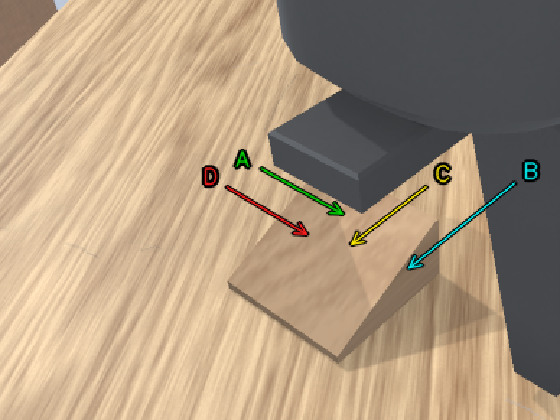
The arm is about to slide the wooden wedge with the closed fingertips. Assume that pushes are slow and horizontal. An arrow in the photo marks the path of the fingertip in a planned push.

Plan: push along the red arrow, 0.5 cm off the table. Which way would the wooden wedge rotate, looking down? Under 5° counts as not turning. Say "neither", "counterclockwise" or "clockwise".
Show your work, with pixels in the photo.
The push goes from [227, 186] to [306, 234].
In the photo, it goes mostly right.
The center of mass is at [345, 252]. Projected to the push's height, it's at [346, 258].
The push's line passes through the center of mass.
Pushing right, through the center of mass, slides it with almost no turn.
Answer: neither
